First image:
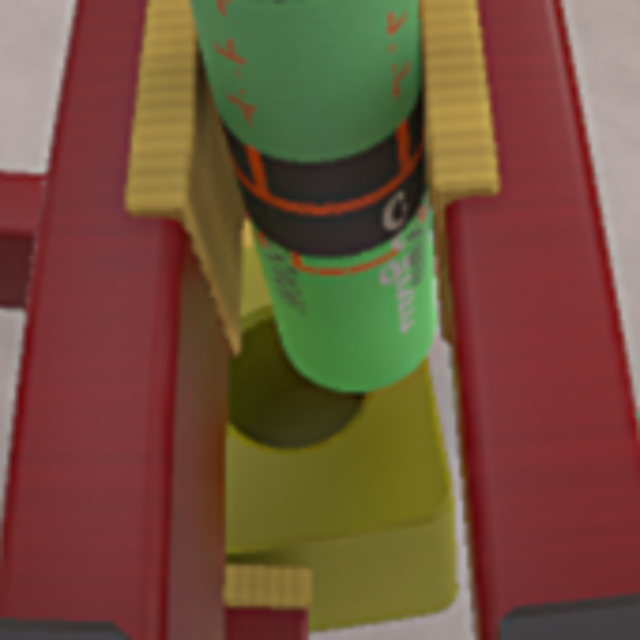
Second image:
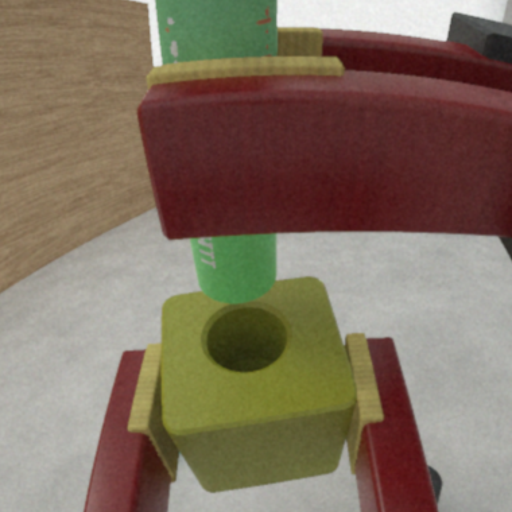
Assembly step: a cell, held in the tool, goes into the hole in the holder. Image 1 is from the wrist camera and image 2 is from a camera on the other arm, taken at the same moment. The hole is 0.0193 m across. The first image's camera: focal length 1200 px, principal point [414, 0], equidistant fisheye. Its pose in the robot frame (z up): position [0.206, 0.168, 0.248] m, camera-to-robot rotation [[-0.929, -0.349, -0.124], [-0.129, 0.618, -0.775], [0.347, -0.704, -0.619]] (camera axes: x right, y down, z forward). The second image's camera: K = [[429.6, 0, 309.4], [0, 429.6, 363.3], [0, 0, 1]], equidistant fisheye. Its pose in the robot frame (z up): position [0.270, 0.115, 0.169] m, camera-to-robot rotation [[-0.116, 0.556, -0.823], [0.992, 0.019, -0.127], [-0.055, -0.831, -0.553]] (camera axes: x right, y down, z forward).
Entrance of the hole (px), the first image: [290, 375]
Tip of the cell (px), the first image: [358, 323]
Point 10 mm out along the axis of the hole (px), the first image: [278, 338]
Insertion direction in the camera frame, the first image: [0.04, 0.70, 0.72]
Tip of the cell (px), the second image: [237, 275]
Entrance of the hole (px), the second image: [246, 335]
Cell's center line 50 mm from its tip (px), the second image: [219, 58]
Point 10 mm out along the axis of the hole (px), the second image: [242, 306]
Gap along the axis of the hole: 10.4 mm
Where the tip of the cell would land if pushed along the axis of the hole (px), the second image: [241, 305]
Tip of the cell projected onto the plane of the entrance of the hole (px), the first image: [365, 362]
